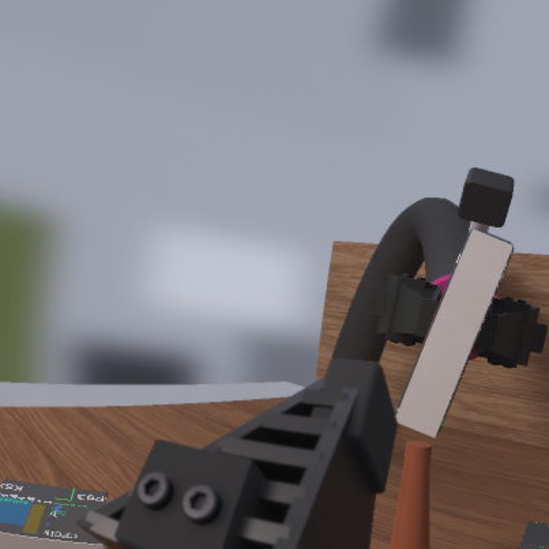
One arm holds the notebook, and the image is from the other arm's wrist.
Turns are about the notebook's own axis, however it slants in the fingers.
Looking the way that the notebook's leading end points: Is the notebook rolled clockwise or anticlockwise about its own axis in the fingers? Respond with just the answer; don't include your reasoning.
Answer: Anticlockwise
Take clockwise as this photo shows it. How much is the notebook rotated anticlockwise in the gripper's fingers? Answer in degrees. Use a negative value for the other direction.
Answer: -9.9
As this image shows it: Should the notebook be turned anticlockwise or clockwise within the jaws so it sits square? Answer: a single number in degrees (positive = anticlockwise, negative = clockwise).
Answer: +9.9
